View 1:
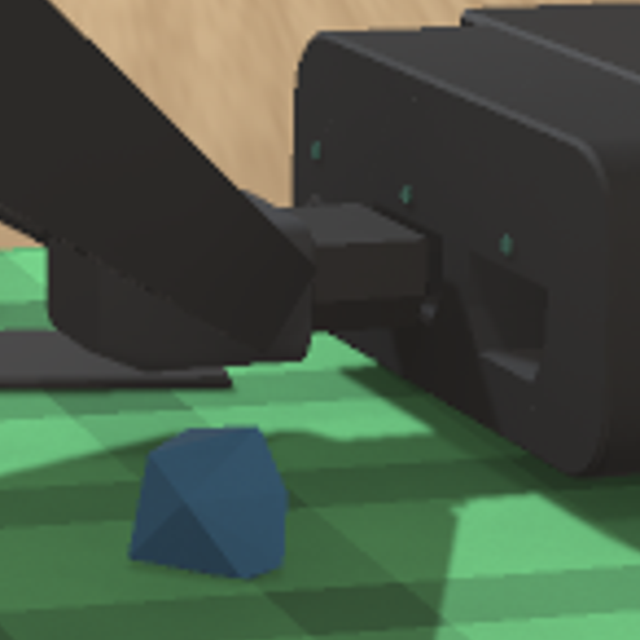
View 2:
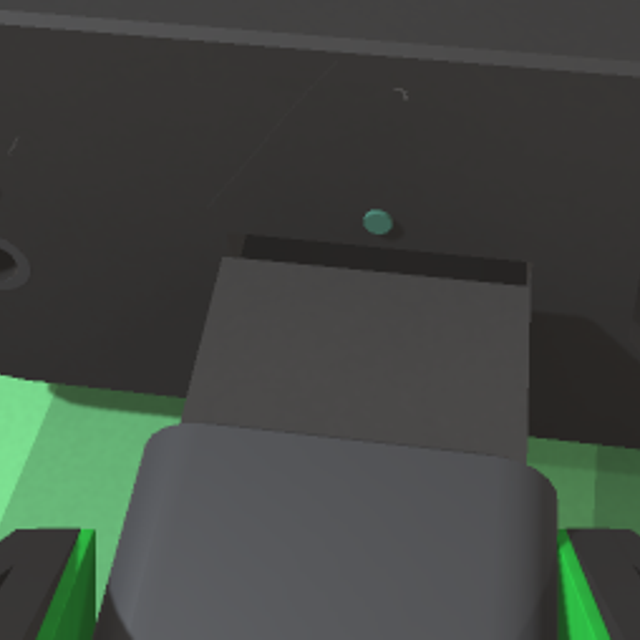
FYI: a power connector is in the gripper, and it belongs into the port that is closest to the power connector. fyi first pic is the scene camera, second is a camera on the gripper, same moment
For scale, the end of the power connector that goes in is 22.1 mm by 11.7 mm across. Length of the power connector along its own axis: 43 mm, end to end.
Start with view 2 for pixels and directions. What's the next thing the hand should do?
It's lined up and straight, so guide it straight in.
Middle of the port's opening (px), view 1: (406, 265)
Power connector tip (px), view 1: (392, 266)
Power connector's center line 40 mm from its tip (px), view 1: (91, 286)
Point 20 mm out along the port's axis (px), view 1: (258, 274)
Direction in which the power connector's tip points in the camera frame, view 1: [0.93, -0.02, 0.37]
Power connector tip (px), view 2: (373, 322)
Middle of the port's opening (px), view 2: (376, 302)
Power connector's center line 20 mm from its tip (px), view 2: (340, 576)
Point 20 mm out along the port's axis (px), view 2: (342, 547)
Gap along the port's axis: 1.9 mm
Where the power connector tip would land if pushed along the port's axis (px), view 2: (376, 303)
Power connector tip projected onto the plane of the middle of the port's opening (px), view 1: (406, 265)
